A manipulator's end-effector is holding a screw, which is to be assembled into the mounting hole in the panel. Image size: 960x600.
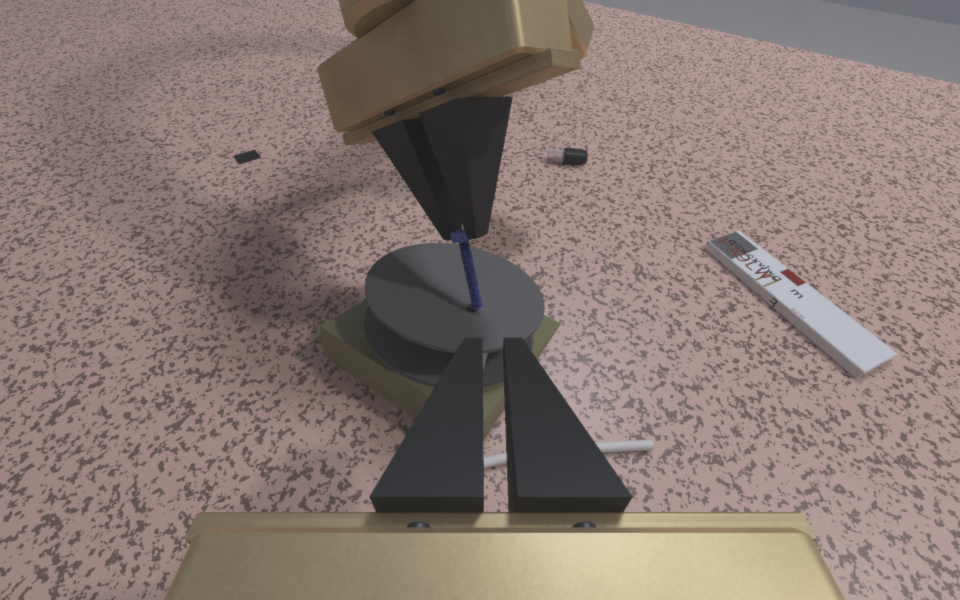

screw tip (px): (477, 307)
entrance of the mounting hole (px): (471, 307)
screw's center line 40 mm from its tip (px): (461, 232)
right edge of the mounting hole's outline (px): (478, 309)
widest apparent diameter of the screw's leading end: 11 px
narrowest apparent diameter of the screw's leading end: 3 px
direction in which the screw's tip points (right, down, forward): [0.20, 0.94, 0.29]
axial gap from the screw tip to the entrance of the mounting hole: 3.3 mm
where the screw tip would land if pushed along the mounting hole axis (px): (476, 312)

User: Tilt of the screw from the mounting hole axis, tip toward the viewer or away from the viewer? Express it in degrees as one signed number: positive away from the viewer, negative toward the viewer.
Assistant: -17

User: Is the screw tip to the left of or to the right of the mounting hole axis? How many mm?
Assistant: right, 3.0 mm

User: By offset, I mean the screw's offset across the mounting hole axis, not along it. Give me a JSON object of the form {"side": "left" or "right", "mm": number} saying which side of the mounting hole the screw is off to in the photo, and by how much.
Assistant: {"side": "right", "mm": 3.0}

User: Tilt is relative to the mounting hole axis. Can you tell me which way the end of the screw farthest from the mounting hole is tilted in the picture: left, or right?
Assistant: Left
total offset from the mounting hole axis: 4.2 mm
